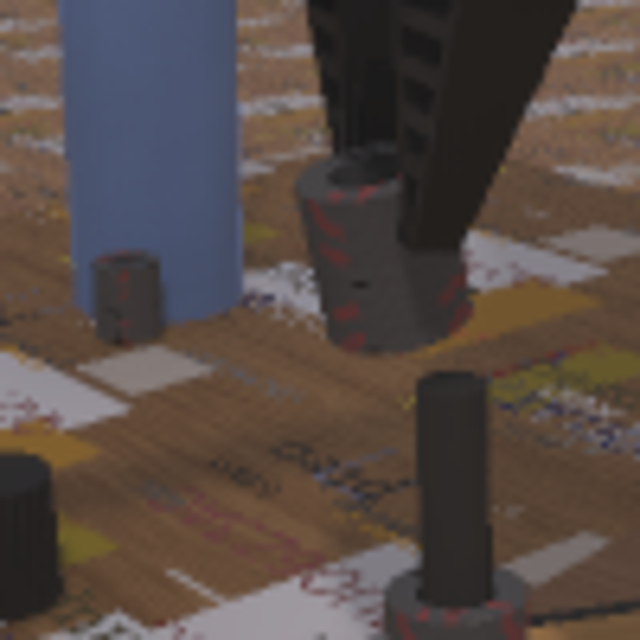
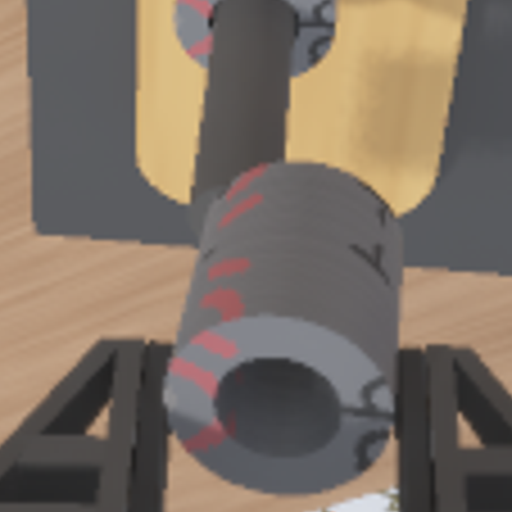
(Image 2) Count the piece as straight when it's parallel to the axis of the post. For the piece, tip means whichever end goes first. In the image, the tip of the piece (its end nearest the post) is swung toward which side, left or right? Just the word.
right

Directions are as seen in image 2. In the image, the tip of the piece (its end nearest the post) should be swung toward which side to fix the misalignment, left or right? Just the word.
left

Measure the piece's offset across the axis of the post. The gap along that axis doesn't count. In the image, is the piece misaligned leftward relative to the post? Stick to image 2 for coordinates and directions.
No

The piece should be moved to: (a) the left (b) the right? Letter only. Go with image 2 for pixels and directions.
a

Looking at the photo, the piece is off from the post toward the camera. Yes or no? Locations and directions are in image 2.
Yes

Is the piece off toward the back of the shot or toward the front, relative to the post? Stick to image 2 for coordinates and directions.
Toward the front

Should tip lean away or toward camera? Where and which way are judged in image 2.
toward

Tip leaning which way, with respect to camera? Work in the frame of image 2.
Away from the camera.
